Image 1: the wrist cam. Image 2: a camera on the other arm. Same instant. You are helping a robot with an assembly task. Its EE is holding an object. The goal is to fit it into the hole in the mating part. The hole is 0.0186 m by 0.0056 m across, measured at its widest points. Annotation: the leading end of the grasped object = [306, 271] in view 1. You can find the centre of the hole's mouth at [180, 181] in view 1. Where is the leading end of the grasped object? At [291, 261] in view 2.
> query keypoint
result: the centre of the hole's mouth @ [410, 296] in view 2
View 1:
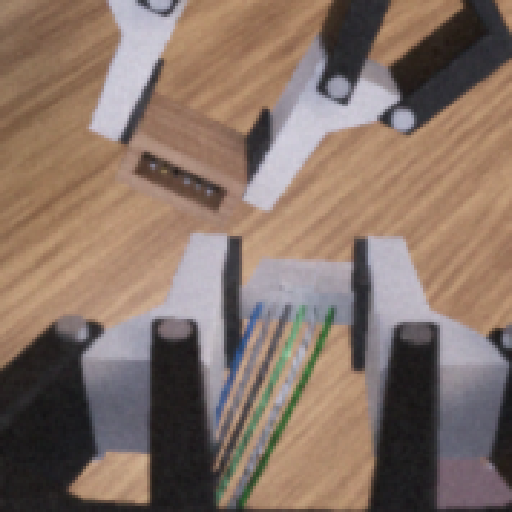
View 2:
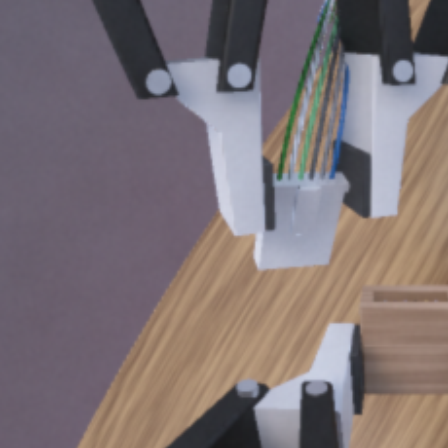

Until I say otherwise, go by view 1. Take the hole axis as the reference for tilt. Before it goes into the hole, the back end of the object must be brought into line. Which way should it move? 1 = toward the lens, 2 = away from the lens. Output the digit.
2

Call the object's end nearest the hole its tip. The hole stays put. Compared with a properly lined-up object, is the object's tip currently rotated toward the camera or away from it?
The tip is rotated 15° away from the camera.

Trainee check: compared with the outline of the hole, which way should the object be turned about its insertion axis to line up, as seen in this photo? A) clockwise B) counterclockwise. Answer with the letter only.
A

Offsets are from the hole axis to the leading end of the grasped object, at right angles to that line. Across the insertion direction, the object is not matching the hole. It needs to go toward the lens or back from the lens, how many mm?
Toward the lens, 16 mm.

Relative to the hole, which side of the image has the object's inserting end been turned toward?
Right

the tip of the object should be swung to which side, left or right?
left
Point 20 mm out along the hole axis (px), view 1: [173, 228]
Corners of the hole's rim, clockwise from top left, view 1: [144, 150], [228, 189], [216, 212], [132, 173]
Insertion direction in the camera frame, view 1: [-0.04, -0.38, 0.92]
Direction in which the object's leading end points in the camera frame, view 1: [0.10, -0.12, 0.99]
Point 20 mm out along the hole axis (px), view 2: [410, 220]
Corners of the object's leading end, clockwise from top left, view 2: [253, 257], [322, 252], [328, 265], [258, 270]
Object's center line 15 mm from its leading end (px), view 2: [299, 210]
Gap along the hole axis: 8 mm
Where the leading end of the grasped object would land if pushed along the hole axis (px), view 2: [294, 290]
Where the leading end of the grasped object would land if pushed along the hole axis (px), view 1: [304, 251]
